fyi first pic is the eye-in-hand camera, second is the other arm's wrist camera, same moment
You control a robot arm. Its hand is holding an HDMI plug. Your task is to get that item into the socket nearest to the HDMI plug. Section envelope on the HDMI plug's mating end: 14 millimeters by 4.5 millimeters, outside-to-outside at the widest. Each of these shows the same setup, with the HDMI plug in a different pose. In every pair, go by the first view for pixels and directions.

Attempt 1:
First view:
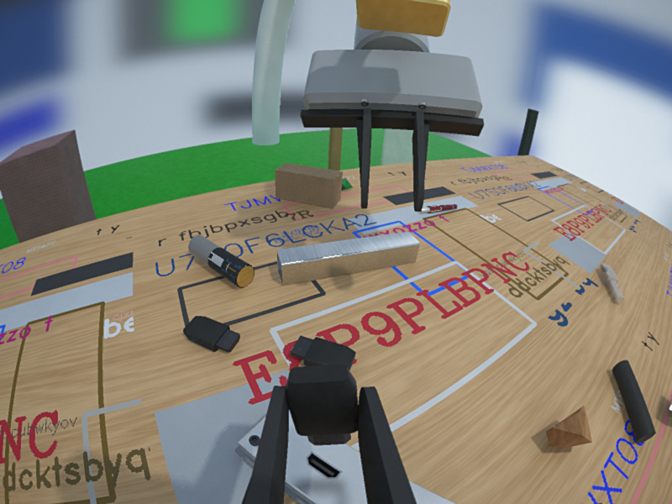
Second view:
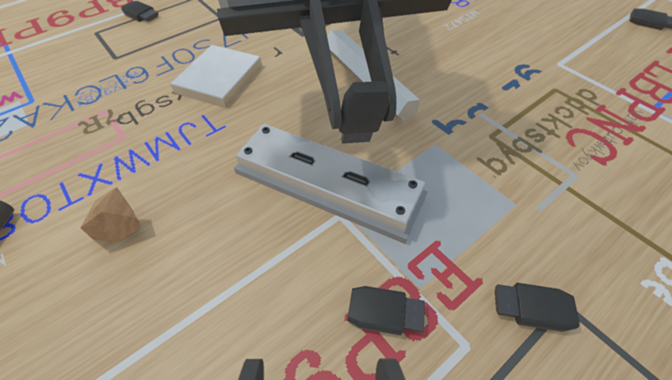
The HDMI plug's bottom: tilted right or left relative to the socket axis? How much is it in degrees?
Right, 8°
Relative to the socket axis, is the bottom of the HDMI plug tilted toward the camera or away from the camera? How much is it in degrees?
Toward, 7°
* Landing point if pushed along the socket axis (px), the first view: (326, 466)

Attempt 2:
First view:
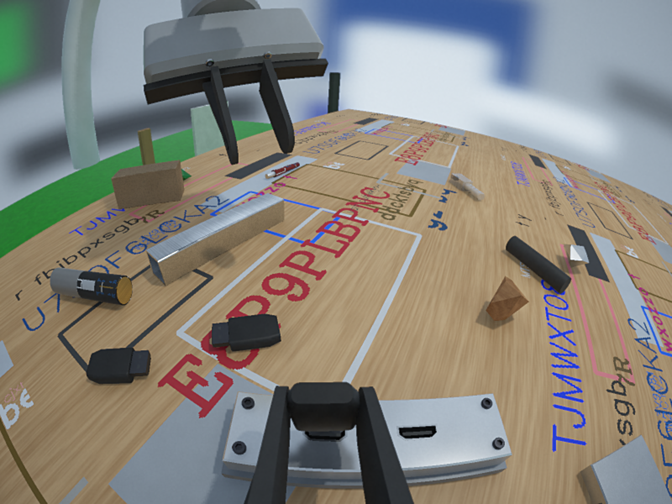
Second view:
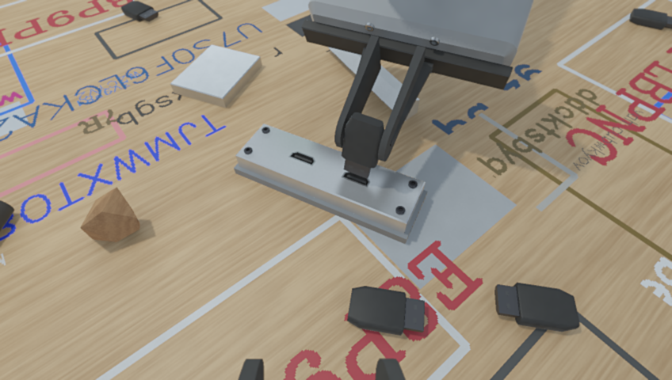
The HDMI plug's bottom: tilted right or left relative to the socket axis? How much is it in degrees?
Right, 2°
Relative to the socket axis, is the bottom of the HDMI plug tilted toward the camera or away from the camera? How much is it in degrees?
Away, 10°
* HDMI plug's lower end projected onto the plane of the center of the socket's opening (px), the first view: (325, 433)

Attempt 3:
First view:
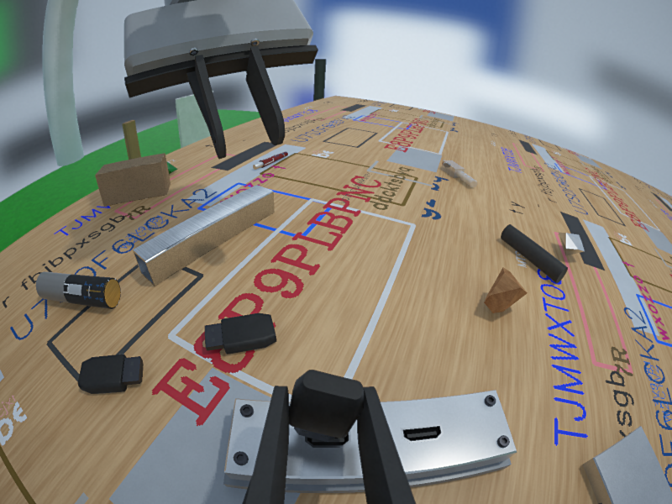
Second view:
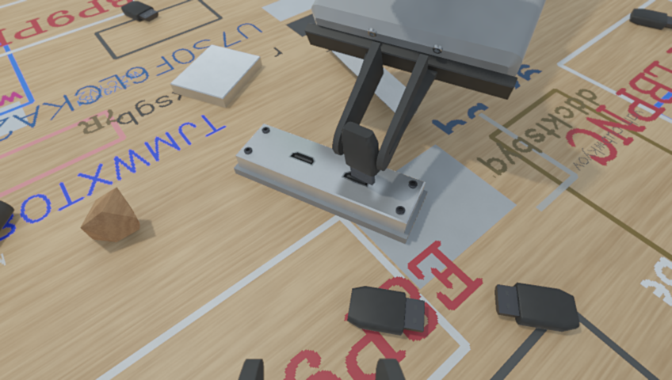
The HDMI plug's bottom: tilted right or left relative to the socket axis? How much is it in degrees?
Left, 8°
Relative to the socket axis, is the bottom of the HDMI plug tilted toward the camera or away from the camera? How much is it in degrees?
Toward, 1°
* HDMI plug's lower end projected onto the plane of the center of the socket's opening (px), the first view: (314, 436)

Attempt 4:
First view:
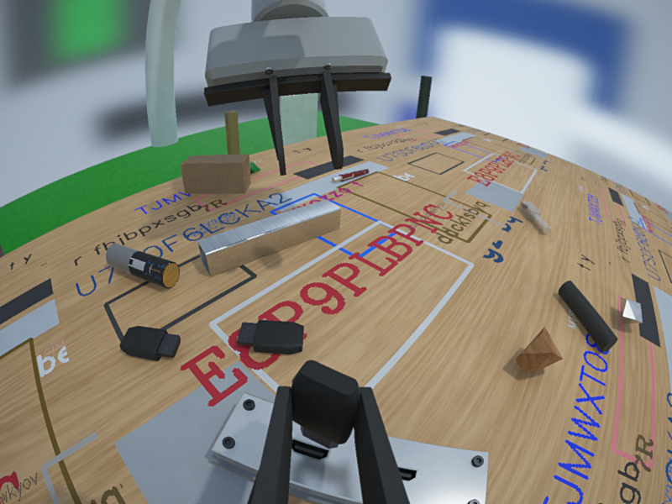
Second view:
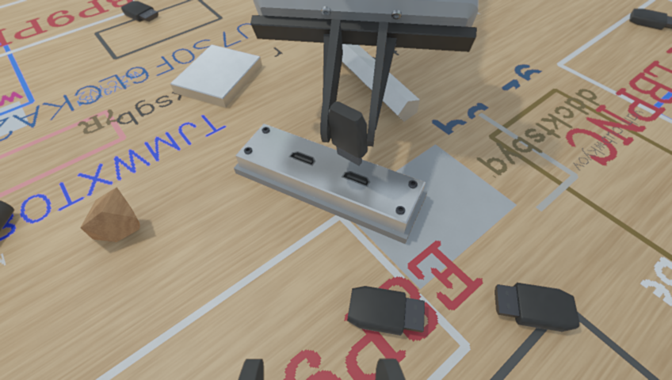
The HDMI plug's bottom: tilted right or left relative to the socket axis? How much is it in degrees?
Left, 4°
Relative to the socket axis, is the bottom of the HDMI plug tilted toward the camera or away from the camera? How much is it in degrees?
Toward, 6°
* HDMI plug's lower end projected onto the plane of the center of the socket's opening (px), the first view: (318, 452)

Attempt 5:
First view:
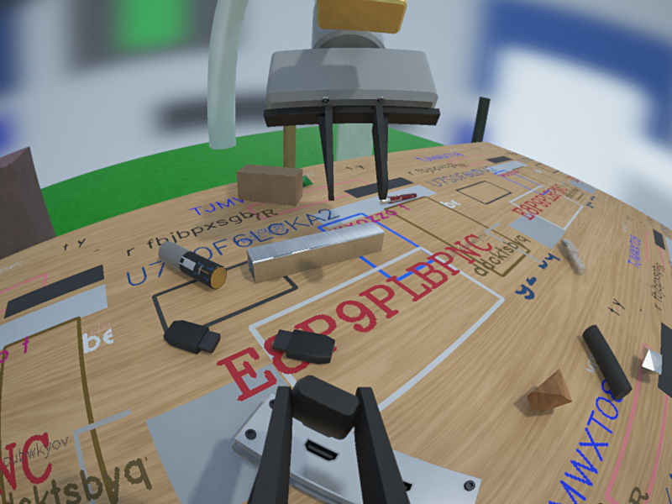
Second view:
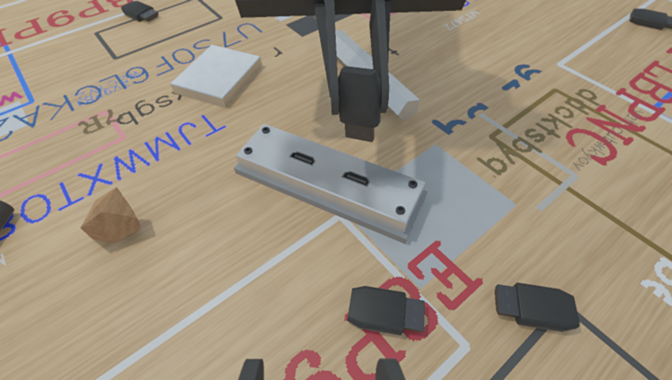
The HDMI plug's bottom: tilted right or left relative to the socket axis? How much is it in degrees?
Left, 4°
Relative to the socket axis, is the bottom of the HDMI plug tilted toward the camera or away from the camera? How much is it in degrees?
Away, 11°
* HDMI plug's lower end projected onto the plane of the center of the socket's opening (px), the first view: (317, 454)

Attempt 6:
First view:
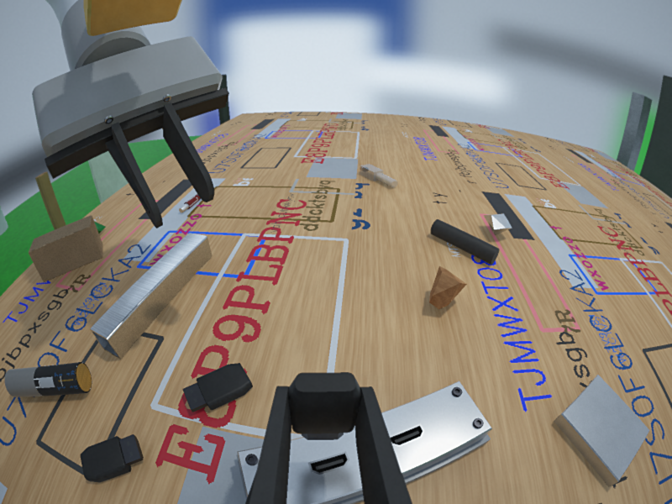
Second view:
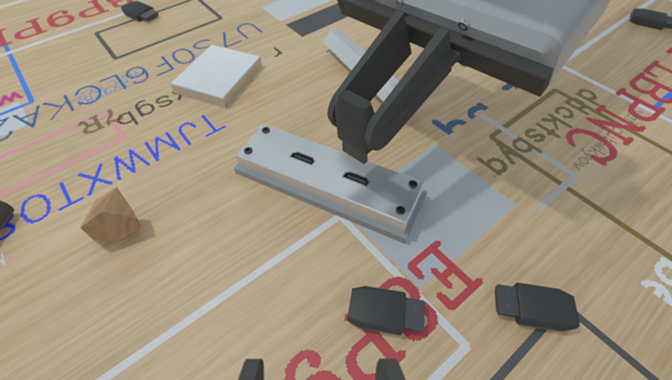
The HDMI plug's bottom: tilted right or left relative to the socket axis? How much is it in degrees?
Left, 3°
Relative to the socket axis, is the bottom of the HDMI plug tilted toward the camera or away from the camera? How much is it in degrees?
Toward, 1°
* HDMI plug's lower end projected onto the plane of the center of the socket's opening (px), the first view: (323, 455)
